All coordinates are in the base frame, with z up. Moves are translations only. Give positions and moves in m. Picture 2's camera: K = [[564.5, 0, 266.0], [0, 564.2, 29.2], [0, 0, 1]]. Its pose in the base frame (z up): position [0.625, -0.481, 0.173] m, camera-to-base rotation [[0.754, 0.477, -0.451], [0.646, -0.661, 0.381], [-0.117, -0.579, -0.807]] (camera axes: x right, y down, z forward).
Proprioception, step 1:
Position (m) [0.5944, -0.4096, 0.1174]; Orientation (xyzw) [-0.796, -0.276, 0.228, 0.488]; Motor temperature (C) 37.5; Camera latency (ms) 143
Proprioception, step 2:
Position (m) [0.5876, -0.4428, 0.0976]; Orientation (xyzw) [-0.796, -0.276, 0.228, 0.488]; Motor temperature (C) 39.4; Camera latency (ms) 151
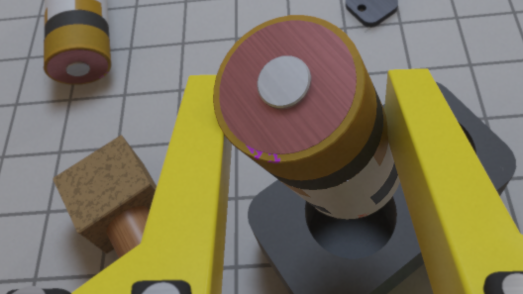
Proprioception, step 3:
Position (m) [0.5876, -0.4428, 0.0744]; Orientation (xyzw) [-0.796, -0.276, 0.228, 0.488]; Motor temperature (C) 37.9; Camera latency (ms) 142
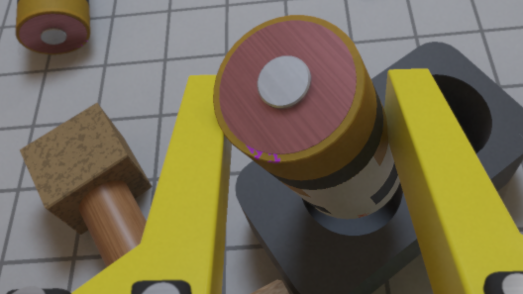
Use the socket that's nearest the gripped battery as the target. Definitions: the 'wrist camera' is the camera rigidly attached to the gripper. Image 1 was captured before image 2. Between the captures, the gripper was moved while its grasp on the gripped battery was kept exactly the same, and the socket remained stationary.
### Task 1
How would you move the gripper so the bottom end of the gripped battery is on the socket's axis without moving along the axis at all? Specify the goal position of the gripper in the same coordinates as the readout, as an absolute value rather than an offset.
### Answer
[0.5872, -0.4409, 0.0744]
